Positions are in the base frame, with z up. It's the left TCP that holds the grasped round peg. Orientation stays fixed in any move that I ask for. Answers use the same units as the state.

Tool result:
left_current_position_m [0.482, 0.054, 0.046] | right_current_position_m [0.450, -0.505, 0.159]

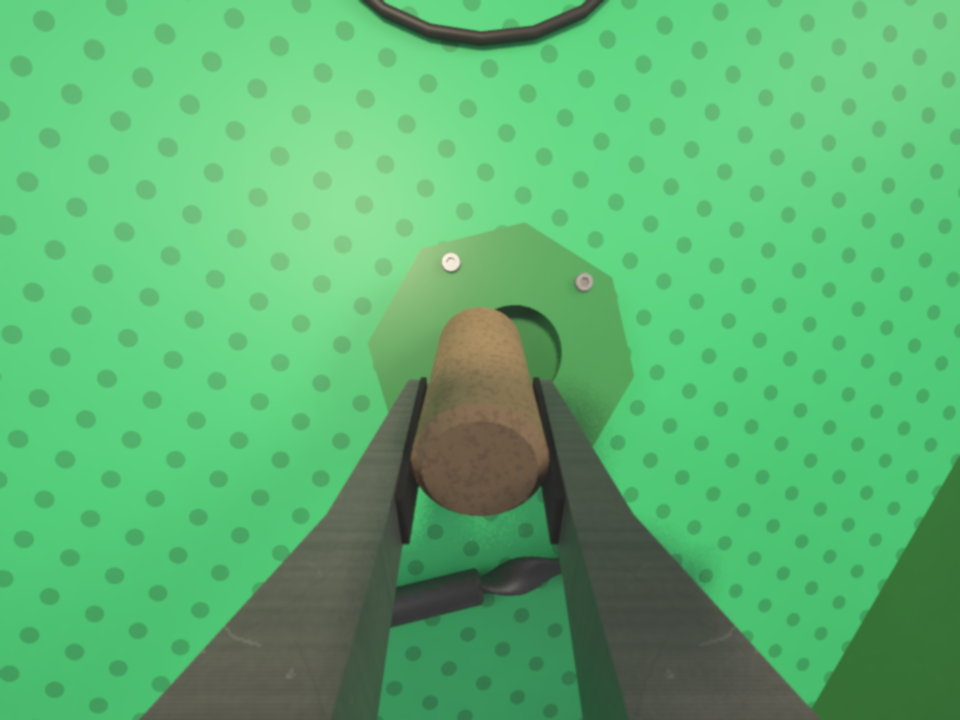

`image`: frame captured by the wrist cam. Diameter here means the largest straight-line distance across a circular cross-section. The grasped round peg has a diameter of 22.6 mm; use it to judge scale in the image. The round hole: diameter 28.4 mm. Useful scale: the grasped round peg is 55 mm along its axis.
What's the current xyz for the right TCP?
[0.450, -0.505, 0.159]
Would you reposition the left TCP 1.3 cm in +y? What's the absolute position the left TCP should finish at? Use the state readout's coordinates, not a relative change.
[0.482, 0.067, 0.046]
